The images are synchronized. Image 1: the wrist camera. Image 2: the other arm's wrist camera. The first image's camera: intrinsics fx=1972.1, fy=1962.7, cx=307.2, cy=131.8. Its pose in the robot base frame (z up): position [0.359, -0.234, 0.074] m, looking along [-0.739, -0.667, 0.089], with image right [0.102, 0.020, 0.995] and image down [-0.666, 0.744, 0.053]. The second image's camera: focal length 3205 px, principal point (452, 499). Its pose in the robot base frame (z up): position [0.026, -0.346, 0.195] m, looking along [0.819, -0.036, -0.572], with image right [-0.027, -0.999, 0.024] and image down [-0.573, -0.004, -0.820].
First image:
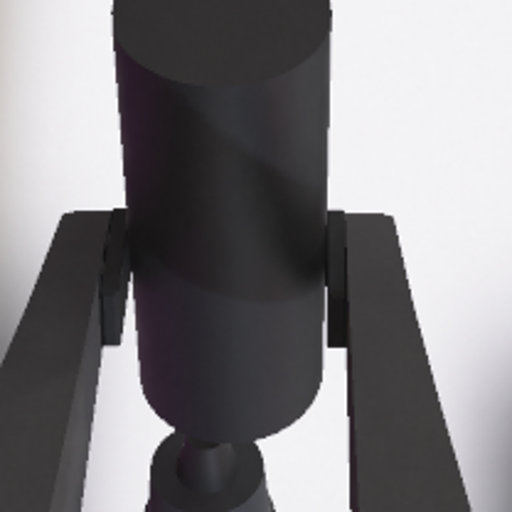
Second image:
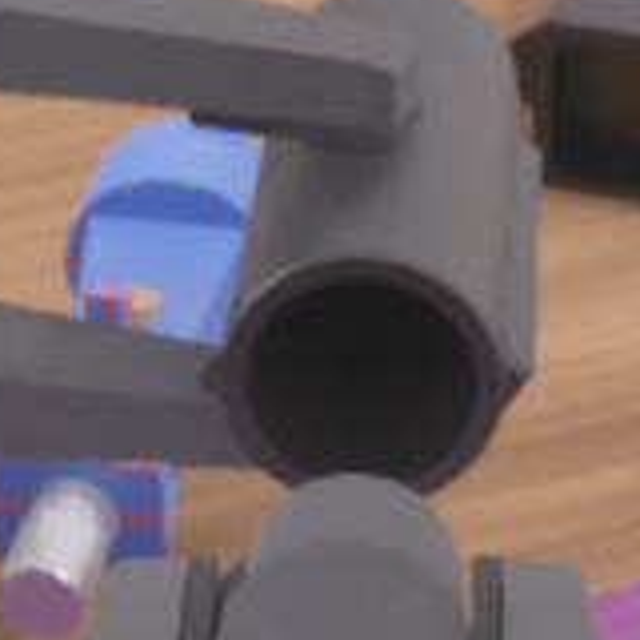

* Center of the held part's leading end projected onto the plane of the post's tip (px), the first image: (233, 439)
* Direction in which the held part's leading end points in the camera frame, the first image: [-0.01, 0.71, 0.70]
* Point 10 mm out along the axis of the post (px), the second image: (370, 435)
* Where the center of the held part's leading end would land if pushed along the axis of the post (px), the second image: (350, 473)
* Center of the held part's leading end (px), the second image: (361, 385)
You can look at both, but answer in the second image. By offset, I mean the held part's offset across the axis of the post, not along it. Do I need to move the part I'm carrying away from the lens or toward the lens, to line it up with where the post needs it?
I need to move it away from the lens.
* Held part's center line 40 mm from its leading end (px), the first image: (223, 80)
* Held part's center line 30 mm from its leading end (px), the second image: (385, 188)
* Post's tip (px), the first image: (205, 434)
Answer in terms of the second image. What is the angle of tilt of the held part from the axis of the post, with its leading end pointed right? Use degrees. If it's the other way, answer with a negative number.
0
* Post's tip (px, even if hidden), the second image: (361, 515)
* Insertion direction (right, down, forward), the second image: [-0.03, 0.49, -0.87]
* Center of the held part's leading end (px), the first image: (231, 371)
